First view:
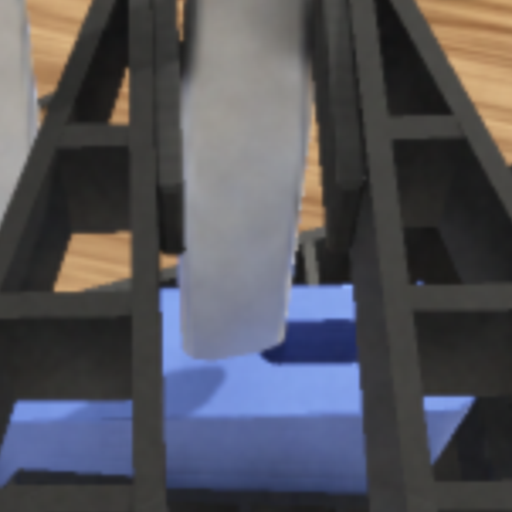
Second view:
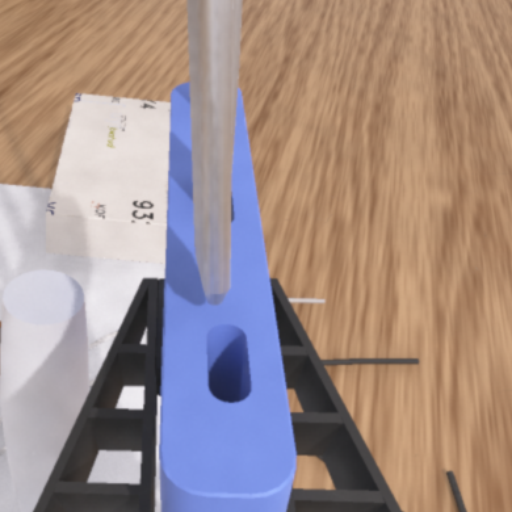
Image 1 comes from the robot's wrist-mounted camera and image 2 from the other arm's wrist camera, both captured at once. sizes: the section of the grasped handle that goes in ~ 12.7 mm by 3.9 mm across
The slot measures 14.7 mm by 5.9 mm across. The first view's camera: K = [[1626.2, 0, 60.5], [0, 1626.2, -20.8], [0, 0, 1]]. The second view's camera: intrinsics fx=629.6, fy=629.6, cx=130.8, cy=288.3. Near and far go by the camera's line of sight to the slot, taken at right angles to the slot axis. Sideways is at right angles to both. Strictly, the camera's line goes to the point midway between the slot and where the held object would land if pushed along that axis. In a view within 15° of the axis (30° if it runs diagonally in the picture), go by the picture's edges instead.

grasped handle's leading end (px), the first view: (232, 348)
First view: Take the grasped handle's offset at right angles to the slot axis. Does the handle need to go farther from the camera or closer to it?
Farther from the camera, by 6.1 mm.
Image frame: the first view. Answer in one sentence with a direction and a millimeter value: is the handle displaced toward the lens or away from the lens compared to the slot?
It is displaced 6.1 mm toward the lens.
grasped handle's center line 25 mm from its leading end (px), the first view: (235, 272)
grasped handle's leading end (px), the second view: (212, 289)
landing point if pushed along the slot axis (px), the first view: (229, 359)
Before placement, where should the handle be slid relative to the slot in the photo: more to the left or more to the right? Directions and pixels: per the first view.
It should be slid more to the right.
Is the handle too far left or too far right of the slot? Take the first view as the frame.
left
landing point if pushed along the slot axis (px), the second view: (211, 308)
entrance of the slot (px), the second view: (228, 361)
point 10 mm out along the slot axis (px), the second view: (232, 310)
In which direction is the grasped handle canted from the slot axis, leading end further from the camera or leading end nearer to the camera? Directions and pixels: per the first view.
further
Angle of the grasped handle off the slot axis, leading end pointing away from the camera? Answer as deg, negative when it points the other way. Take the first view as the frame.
4
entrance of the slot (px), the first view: (313, 342)
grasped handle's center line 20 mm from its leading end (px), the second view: (210, 168)
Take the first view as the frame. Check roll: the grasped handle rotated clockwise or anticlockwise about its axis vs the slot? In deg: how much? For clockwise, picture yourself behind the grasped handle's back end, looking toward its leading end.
7° anticlockwise
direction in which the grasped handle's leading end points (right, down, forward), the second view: [0.09, 0.80, 0.60]
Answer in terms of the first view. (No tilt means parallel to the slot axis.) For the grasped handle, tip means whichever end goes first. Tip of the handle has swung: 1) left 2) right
2
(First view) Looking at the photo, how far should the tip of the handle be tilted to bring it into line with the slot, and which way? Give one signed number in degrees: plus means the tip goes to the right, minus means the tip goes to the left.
-4°
